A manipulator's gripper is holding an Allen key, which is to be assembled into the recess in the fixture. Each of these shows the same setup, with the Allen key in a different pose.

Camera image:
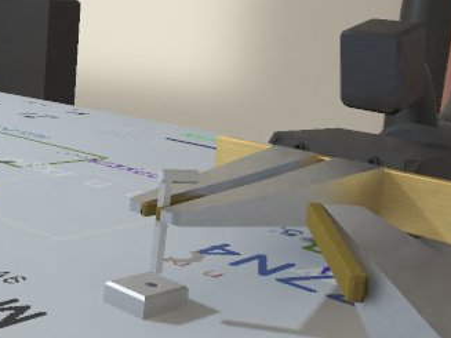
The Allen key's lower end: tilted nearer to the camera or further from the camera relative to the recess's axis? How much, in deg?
Nearer, 2°
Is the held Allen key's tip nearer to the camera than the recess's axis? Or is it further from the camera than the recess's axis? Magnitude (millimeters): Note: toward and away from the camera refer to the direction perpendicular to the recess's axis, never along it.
Nearer, 5.5 mm
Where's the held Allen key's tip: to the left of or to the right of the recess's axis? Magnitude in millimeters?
Right, 0.8 mm
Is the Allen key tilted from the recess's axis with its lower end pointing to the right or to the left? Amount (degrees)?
Left, 2°

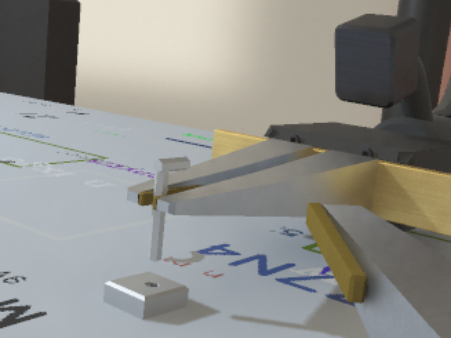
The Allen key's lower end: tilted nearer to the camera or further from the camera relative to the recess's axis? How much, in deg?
0°
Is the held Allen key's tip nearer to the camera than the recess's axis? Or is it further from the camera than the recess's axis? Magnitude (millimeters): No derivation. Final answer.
0.0 mm
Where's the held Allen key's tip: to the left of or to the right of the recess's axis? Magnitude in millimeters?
0.0 mm
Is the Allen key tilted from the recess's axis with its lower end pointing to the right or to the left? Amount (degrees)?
0°

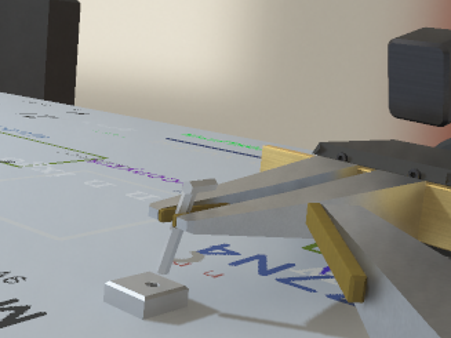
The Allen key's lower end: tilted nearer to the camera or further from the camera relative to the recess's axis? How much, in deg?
Further, 10°
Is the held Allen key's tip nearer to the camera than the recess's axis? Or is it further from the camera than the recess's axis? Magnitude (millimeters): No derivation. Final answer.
Further, 0.3 mm
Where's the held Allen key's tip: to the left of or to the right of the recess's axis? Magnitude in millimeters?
Right, 2.7 mm
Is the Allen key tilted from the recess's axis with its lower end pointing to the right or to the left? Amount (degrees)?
Left, 13°

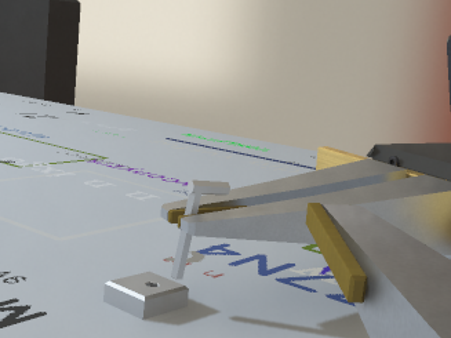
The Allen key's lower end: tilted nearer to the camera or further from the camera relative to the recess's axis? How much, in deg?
Further, 6°
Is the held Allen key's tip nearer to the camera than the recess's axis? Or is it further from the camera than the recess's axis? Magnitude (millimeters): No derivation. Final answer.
Nearer, 1.9 mm
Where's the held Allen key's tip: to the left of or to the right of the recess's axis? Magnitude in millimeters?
Right, 7.6 mm
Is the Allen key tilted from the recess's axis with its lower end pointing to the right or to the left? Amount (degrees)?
Left, 7°

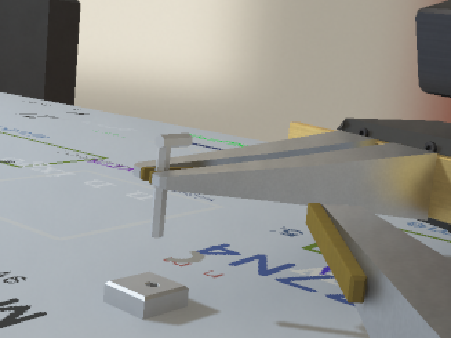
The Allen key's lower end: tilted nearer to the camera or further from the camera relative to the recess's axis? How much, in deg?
0°
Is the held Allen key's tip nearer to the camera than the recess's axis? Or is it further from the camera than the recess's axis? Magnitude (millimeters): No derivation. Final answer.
0.0 mm
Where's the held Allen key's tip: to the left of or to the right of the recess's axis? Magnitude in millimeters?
0.0 mm
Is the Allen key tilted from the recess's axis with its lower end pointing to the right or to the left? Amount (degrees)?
0°

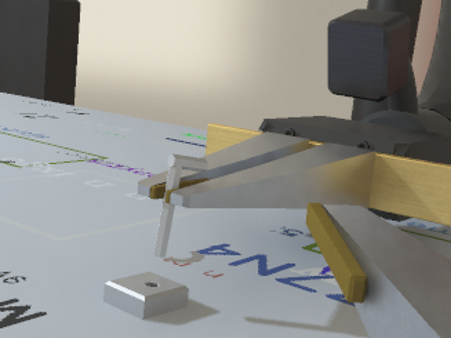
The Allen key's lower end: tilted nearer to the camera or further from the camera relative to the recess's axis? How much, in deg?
Nearer, 6°
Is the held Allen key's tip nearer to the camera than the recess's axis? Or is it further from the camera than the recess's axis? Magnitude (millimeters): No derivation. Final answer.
Nearer, 0.4 mm
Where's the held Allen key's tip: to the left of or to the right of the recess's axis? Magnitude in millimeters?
Right, 1.4 mm
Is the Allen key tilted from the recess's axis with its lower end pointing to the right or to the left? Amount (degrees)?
Left, 6°

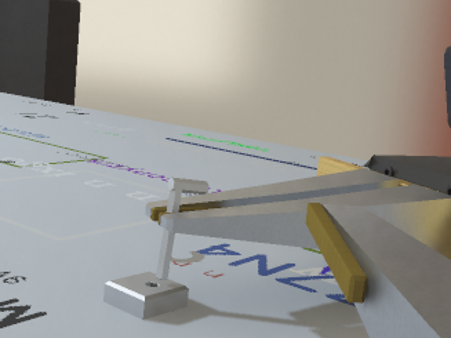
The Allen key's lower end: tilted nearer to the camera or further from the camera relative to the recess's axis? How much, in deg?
Nearer, 5°
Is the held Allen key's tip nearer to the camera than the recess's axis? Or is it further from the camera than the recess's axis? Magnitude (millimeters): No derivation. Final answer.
Further, 0.8 mm
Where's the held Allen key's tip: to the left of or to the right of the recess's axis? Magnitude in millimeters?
Right, 2.8 mm
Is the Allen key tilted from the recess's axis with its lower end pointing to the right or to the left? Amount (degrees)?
Left, 4°

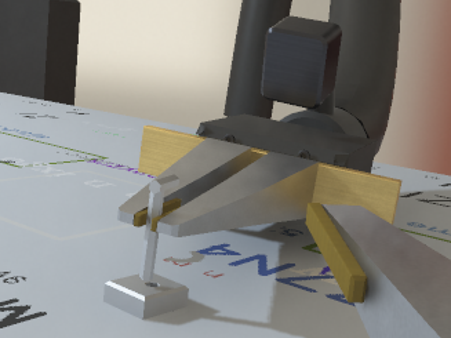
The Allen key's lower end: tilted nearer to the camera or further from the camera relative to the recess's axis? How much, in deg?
Further, 2°
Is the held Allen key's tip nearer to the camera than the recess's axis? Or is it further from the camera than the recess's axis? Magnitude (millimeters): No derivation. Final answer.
Nearer, 2.3 mm
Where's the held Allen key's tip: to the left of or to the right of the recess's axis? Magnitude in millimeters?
Left, 2.3 mm
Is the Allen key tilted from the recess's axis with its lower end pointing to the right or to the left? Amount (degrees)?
Left, 3°
